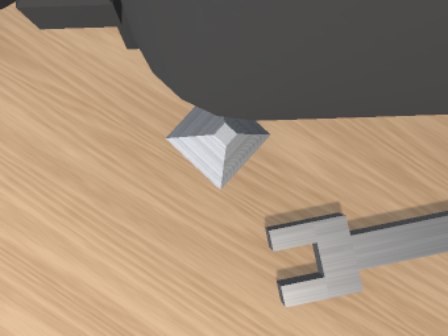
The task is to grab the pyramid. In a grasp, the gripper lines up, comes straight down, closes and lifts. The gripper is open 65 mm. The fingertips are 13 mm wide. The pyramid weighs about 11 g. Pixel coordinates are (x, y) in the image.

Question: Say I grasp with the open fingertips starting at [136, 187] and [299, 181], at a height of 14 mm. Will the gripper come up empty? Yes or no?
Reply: Yes
